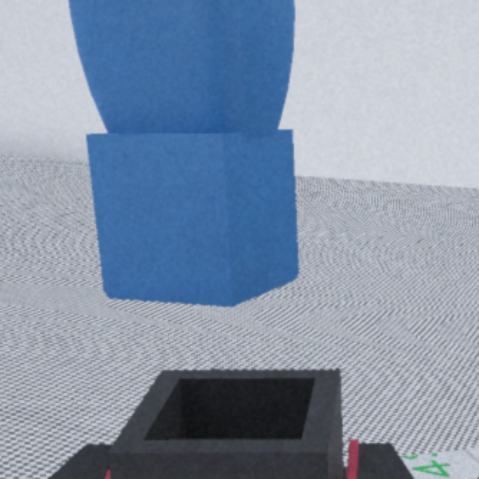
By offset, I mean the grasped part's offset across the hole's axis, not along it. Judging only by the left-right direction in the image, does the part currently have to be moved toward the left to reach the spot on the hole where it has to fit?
No
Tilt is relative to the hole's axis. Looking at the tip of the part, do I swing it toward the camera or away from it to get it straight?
Away
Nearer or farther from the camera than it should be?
nearer
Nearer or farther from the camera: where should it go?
farther
